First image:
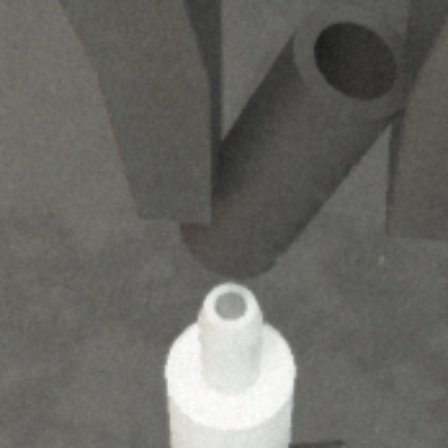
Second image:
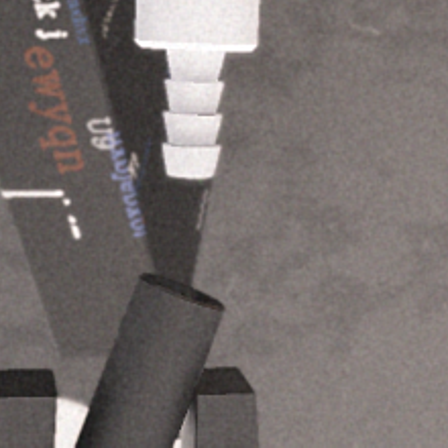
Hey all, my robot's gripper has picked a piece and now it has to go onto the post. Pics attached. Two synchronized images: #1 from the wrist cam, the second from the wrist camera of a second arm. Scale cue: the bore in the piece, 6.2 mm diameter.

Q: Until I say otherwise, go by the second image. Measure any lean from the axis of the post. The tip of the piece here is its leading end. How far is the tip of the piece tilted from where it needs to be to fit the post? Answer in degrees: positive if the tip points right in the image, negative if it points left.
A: +19°
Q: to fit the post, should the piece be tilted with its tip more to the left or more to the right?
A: left
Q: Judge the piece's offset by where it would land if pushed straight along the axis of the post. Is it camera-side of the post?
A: No.
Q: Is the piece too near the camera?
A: No
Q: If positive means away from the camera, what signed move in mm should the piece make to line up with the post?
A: -1 mm
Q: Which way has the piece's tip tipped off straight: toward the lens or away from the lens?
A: Away from the lens, by 4°.
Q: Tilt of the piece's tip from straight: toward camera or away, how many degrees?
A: Away, 4°
